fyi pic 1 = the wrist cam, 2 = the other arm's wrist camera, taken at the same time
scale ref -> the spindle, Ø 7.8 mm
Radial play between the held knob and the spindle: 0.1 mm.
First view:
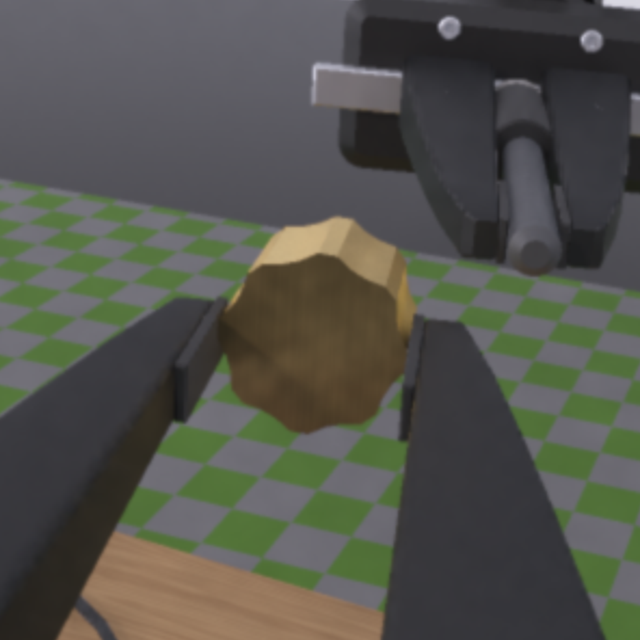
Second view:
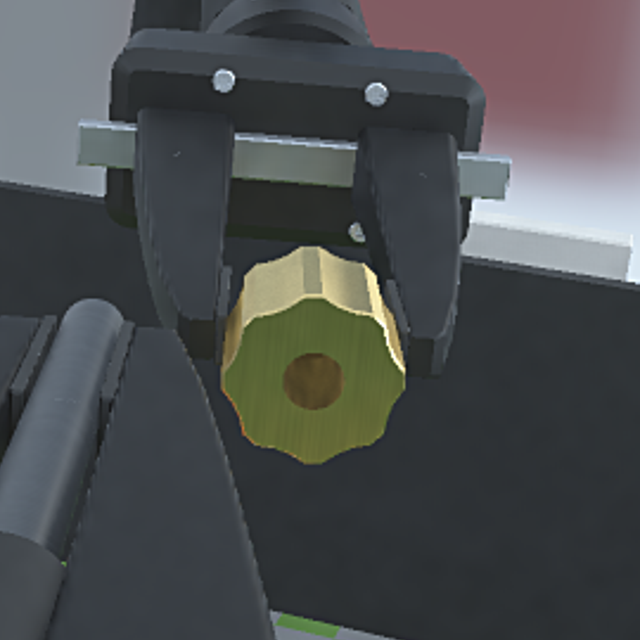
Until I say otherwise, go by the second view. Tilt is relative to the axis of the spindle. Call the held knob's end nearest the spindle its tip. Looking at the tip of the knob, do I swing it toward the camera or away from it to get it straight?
Toward
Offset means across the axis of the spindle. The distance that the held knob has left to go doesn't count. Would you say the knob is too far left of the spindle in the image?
No
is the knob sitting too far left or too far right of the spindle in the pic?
too far right
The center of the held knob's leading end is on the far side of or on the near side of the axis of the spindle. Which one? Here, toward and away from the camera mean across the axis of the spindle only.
Far side
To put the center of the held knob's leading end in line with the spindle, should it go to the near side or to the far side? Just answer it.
Near side
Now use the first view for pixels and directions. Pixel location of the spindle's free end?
(535, 254)
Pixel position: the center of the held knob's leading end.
(331, 300)
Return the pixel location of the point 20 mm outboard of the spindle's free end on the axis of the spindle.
(541, 298)
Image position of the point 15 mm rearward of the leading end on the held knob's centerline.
(318, 332)
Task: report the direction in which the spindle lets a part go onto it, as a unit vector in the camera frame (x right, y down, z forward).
[0.00, -0.35, 0.94]
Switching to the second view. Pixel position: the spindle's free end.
(95, 324)
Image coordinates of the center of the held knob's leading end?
(313, 381)
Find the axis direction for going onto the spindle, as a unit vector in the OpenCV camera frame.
[-0.01, 0.31, -0.95]
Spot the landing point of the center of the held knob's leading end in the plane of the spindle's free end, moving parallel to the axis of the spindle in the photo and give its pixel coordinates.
(315, 398)
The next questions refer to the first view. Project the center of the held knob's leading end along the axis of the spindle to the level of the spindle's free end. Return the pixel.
(336, 287)
